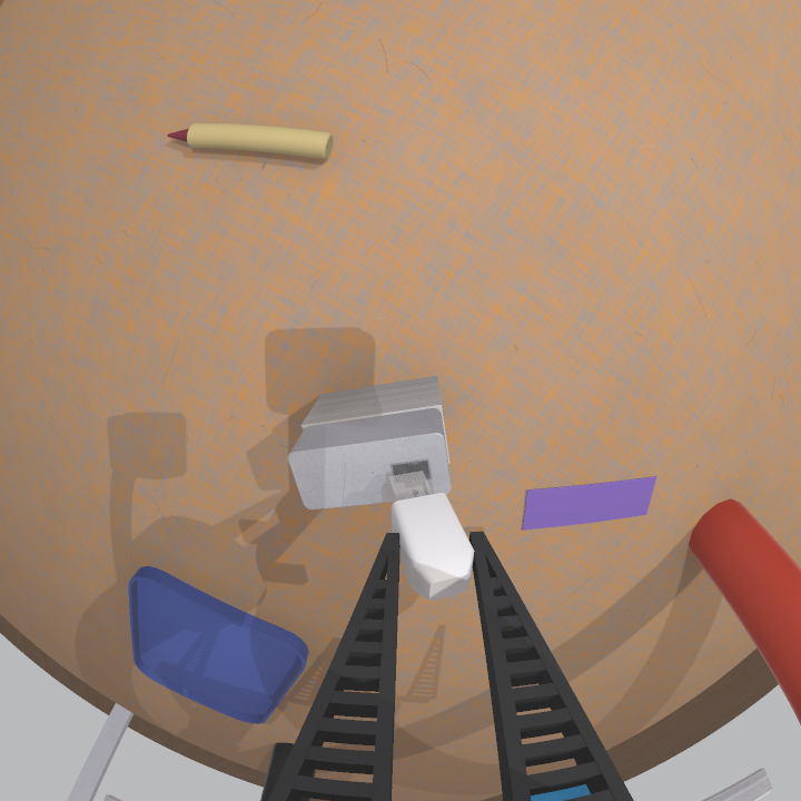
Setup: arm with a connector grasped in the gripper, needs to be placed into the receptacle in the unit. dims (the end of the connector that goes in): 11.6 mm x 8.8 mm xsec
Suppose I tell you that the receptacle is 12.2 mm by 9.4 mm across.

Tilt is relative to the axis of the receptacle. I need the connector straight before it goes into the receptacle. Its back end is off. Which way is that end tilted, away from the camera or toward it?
Away from the camera.

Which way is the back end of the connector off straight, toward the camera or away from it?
Away from the camera, by 9.8°.

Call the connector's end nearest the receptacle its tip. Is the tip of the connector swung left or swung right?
It's swung left.

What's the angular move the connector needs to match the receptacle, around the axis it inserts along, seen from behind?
9.3 degrees counterclockwise

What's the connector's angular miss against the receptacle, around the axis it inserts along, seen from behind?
9.3 degrees clockwise

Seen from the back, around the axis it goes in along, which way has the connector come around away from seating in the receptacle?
Clockwise

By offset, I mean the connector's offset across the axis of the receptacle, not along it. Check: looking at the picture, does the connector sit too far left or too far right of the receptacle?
Too far left
